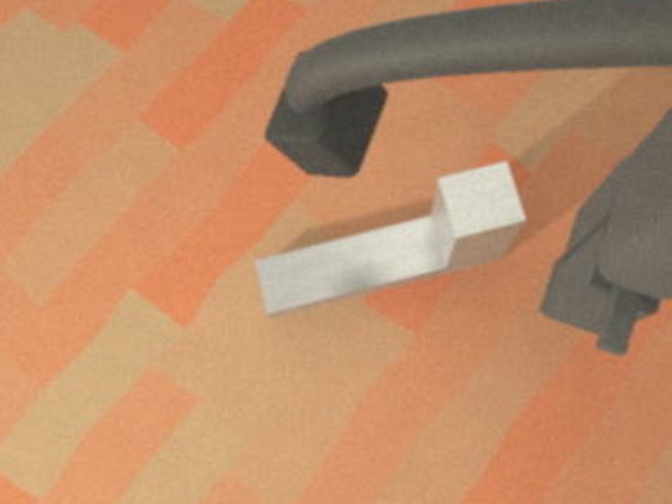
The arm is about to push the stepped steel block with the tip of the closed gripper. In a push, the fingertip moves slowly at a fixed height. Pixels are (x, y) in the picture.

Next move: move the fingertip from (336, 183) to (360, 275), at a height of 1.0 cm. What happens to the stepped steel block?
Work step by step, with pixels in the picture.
In the picture, it goes mostly down.
The center of mass is at (421, 241). Projected to the push's height, it's at (419, 248).
The push's line passes left of the center of mass.
Pushing down, left of the center of mass, turns it counterclockwise.
Answer: It slides, and turns counterclockwise by about 30° (seen from above).
